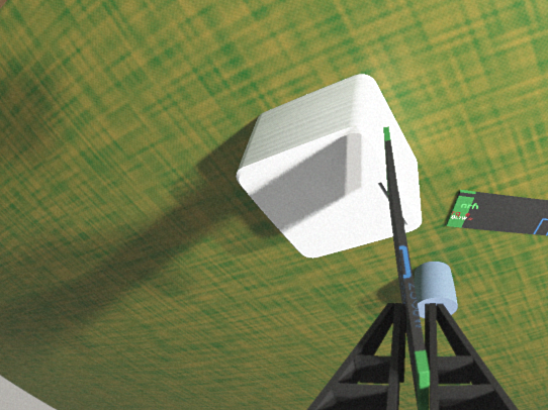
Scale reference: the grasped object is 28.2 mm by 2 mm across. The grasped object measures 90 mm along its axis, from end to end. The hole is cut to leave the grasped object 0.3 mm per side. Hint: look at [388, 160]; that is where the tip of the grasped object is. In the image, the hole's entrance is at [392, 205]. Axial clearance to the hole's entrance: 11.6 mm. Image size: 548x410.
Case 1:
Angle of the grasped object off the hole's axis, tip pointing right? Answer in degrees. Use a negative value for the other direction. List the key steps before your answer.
Tip at [388, 160]
50 mm back along its center line: [402, 266]
If it were straight, that would be at [388, 278]
The difference has a component of 14.2 px right
At about 3.7 px/mm, that's 14.2 / 3.7 = 3.8 mm
Its back end leans asin(3.8 / 50) = 4° that way, so its tip points left
Final answer: -4
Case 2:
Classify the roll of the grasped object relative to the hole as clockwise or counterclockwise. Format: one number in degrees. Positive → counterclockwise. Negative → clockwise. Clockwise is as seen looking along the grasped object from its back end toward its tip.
-21
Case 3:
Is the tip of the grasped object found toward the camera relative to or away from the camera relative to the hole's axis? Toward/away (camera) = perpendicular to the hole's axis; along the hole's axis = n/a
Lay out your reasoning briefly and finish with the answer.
Tip at [388, 160], hole at [392, 205]
Gap along the axis ≈ 11.6 mm
Pushed straight in, it lands at [388, 140]
Its miss has a component of 64.6 px toward the camera
Scale that way ≈ 1.86 px/mm
Offset = 64.6 / 1.86 = 34.7 mm
Final answer: Toward
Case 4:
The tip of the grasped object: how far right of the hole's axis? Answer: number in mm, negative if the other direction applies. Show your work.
Tip at [388, 160], hole at [392, 205]
Gap along the axis ≈ 11.6 mm
Pushed straight in, it lands at [388, 140]
Its miss has a component of 4.1 px left
Scale that way ≈ 2.51 px/mm
Offset = 4.1 / 2.51 = 1.6 mm
Final answer: -1.6
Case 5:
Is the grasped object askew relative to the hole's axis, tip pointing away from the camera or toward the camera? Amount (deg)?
6° away
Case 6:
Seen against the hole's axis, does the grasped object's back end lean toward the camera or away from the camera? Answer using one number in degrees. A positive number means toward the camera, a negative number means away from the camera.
+6
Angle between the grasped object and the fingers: 9°
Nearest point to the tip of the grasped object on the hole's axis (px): [392, 225]
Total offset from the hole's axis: 34.8 mm
